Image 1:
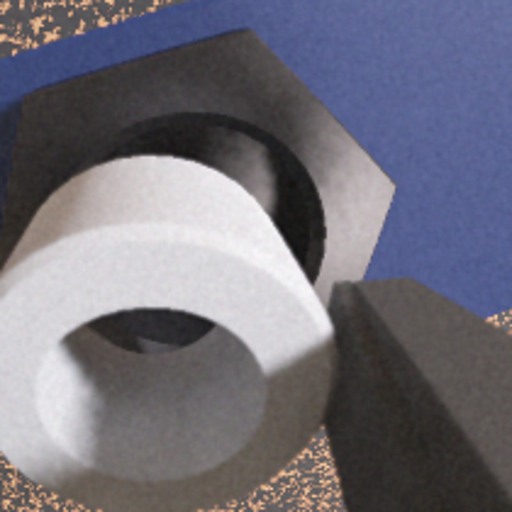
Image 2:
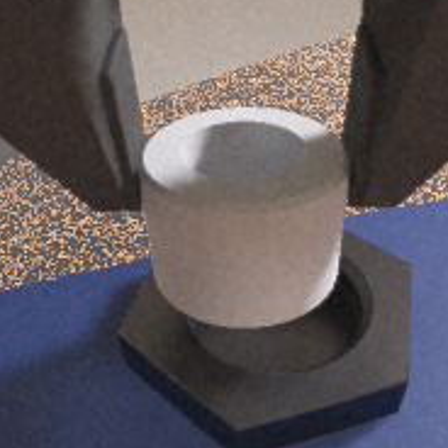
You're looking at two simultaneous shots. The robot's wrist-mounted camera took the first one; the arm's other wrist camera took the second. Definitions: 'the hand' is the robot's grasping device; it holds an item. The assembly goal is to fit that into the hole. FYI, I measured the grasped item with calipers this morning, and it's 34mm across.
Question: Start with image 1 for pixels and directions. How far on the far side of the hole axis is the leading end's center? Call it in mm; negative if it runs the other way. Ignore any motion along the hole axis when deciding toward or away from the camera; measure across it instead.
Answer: 0.6

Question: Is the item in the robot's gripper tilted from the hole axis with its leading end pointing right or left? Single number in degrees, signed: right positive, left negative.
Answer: -0.8

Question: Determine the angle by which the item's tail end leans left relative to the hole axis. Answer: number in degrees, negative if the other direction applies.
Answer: -0.8
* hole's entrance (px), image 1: (191, 249)
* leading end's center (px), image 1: (151, 287)
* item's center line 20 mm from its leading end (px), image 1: (151, 382)
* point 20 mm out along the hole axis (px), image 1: (201, 322)
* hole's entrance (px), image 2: (274, 295)
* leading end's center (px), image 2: (245, 260)
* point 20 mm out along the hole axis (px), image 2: (276, 212)
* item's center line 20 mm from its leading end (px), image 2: (244, 166)
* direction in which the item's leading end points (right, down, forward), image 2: [0.03, 0.72, 0.69]
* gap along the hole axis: 10.0 mm
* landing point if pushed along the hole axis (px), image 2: (246, 299)
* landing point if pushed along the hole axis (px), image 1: (151, 255)
